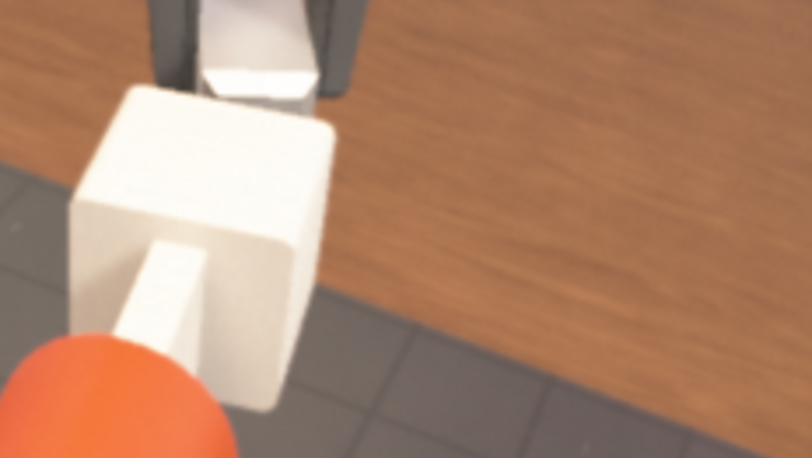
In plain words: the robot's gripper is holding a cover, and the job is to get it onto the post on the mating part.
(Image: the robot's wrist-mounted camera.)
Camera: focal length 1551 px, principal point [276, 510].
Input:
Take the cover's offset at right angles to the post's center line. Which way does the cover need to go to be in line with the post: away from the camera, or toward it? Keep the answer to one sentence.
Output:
It needs to go away from the camera.
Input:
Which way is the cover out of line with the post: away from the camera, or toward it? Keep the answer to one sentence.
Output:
It is out of line toward the camera.
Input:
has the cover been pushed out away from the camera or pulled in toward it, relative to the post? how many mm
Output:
pulled in toward the camera, 3.6 mm
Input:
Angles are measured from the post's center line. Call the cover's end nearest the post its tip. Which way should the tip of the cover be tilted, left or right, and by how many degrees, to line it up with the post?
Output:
Left, 17 degrees
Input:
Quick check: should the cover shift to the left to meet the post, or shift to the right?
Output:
It should shift to the right.
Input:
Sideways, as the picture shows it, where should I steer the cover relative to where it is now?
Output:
Further right
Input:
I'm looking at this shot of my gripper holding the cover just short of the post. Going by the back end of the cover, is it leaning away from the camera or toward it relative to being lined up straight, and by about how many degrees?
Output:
Toward the camera, 2°
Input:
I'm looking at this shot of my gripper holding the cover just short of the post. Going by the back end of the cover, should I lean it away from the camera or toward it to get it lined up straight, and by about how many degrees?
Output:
Away from the camera, 2°
